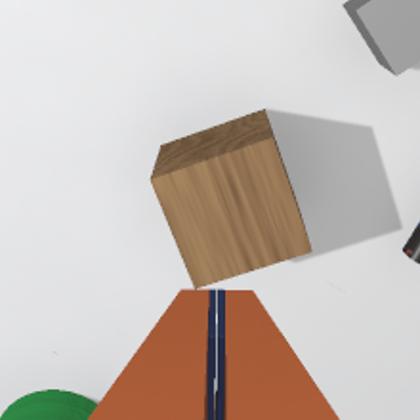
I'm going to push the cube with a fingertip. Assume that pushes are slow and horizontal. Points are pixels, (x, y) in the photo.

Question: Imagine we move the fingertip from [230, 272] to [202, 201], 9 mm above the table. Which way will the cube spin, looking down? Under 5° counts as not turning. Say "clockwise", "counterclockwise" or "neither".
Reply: clockwise

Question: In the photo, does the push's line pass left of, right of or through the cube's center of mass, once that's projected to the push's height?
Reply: Left of it

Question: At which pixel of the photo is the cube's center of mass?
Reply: [231, 194]

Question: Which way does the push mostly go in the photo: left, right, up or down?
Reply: up
